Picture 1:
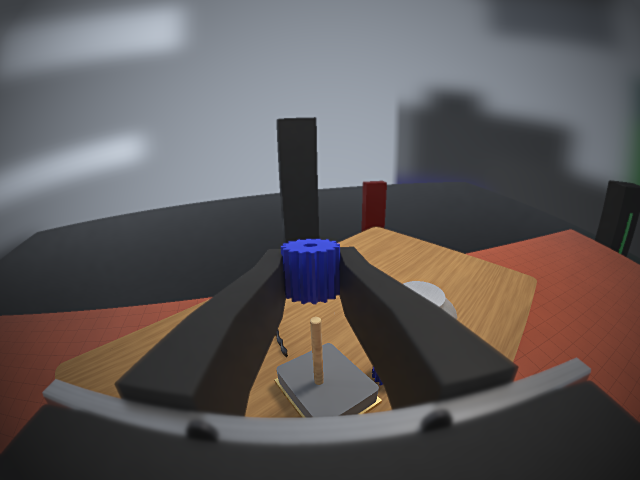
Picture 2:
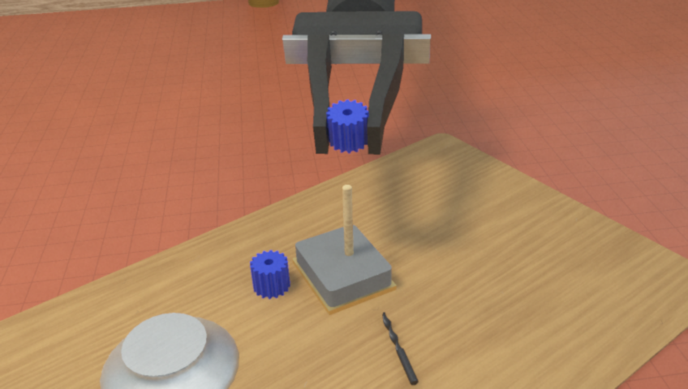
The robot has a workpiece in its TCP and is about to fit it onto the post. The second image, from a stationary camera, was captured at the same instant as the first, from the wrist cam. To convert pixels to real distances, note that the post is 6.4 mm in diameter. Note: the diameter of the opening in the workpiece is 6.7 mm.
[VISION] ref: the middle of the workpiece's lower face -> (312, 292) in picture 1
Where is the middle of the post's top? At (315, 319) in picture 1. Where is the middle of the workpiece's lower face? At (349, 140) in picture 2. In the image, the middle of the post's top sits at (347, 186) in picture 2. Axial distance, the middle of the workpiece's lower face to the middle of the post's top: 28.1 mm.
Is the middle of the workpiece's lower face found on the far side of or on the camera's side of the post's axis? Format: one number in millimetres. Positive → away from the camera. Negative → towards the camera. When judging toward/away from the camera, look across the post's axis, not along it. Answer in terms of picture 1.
-13.7
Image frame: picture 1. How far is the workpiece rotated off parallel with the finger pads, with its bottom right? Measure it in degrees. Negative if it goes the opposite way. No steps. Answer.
0.0
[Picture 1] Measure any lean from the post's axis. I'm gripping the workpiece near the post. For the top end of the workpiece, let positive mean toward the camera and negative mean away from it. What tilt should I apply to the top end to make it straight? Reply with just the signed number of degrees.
10.8
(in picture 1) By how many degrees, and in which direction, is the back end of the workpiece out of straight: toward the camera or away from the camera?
10.8°, away from the camera
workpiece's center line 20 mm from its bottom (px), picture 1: (310, 251)
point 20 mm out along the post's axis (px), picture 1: (314, 290)
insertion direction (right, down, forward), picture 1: [0.01, 0.91, 0.40]
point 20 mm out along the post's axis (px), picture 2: (346, 161)
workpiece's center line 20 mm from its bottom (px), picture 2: (347, 116)
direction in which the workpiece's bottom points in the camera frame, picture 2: [0.05, 0.70, 0.71]
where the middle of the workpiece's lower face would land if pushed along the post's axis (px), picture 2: (350, 175)
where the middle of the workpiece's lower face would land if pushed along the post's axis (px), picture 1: (314, 335)
